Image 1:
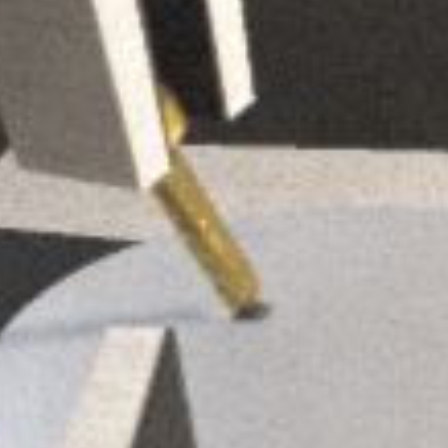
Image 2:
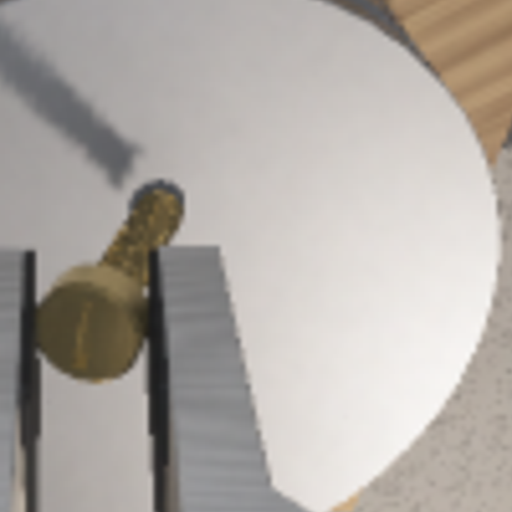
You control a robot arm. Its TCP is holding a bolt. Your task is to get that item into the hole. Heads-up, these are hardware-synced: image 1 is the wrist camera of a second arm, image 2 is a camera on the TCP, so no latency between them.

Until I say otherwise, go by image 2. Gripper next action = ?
Tilt the bolt's rear end 19.5° right and 17.7° away from the camera, pivoting on its tip. Shift the bolt 1 mm away from the camera. Then slide it straight in.
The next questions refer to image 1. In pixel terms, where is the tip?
[242, 293]
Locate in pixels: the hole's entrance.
[248, 310]
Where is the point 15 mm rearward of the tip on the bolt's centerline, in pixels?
[205, 234]
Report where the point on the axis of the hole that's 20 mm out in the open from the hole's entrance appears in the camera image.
[240, 209]
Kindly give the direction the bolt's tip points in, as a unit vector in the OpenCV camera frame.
[0.32, 0.62, 0.72]
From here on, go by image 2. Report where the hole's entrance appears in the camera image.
[157, 205]
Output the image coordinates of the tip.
[159, 212]
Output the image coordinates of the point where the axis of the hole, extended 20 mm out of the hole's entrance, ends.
[181, 276]
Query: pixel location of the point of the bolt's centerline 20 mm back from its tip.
[129, 263]
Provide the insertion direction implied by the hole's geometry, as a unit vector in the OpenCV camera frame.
[-0.14, -0.62, 0.77]
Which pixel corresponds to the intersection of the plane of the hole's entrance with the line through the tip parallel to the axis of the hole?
[155, 200]
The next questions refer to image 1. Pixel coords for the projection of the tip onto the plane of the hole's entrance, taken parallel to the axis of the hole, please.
[244, 310]
